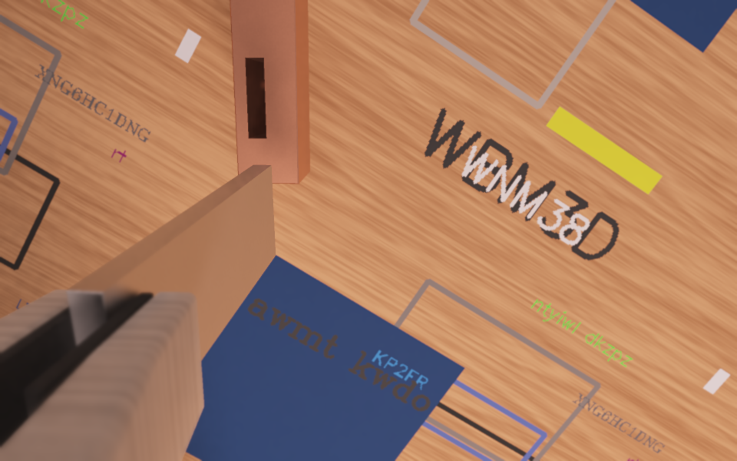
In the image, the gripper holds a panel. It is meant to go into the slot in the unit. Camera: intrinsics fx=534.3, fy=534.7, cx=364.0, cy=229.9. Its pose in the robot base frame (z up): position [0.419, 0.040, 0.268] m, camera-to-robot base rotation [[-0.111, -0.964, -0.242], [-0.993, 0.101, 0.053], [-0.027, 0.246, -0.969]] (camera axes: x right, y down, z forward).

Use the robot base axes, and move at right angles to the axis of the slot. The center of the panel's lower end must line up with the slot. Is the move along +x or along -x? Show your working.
Move right ≈ -13.9 mm, along [-0.11, -0.99, 0.00]
Move toward the bottom of the picture ≈ -35.4 mm, along [-0.99, 0.11, 0.00]
x: -13.9 × -0.11 + -35.4 × -0.99 = 36.6 mm
Final answer: +x
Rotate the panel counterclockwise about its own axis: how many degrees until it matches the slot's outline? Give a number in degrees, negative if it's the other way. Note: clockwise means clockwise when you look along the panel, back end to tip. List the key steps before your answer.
Across its tip, its midline runs from [256, 210] to [273, 211]
Matched to the slot, that would run from [256, 210] to [273, 211]
So it's rolled about 0°
Final answer: 0
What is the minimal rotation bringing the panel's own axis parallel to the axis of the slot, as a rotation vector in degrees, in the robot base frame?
[4, 3, 0]
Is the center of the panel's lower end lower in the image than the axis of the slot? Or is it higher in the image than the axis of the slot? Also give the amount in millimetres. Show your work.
Tip at [265, 210], slot at [256, 98]
Gap along the axis ≈ 56.5 mm
Pushed straight in, it lands at [292, 183]
Its miss has a component of 84.4 px toward the bottom of the picture
Scale that way ≈ 2.39 px/mm
Offset = 84.4 / 2.39 = 35.3 mm
Final answer: lower, 35.3 mm
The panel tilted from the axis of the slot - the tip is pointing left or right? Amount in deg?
right, 4°
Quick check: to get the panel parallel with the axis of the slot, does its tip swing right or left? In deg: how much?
left, 4°
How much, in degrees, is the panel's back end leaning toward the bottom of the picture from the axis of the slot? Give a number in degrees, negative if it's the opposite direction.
4
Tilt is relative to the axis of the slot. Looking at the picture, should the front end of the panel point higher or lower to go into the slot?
lower
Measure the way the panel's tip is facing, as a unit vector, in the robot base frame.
[0.06, -0.07, -1.00]
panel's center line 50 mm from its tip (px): [209, 268]
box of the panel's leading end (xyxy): [253, 164, 275, 255]
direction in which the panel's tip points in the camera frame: [0.09, -0.31, 0.95]
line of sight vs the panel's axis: 23°
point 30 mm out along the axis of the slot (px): [237, 99]
